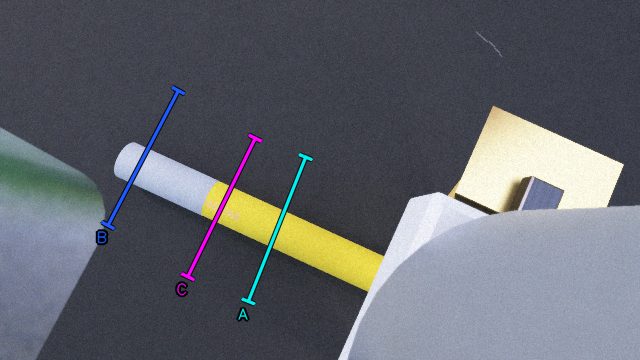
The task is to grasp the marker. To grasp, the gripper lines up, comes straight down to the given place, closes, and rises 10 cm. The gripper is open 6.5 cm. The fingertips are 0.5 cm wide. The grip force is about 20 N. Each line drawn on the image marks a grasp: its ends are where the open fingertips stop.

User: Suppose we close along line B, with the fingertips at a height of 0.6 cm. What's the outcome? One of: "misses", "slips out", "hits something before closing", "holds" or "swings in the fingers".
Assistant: holds
